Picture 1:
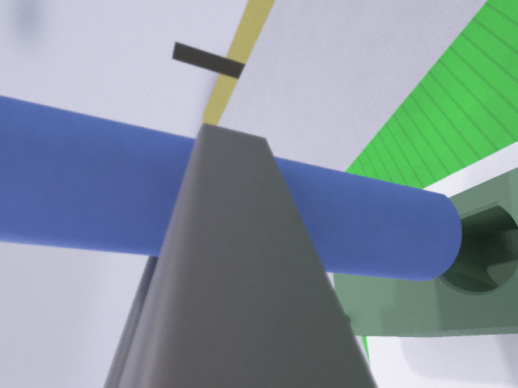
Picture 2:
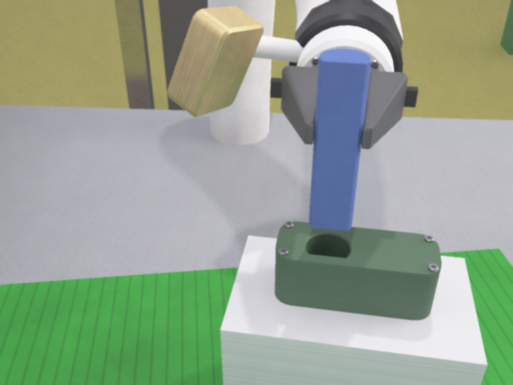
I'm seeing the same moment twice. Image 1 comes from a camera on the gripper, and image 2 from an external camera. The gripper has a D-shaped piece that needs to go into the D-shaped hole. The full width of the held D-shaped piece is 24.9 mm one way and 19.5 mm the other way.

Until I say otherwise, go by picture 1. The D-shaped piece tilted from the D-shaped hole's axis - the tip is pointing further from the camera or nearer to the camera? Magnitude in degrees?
0 degrees
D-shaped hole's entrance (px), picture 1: [468, 243]
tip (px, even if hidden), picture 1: [418, 233]
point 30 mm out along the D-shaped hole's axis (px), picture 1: [385, 230]
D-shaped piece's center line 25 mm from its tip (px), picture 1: [341, 220]
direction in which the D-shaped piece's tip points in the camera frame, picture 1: [0.92, 0.16, 0.35]
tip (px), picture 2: [330, 222]
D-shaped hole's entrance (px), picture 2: [328, 246]
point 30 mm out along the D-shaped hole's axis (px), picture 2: [331, 205]
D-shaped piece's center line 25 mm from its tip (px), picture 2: [333, 185]
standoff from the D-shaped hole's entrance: 18.6 mm
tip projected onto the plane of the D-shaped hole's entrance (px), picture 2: [328, 247]
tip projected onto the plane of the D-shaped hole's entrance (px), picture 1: [467, 241]
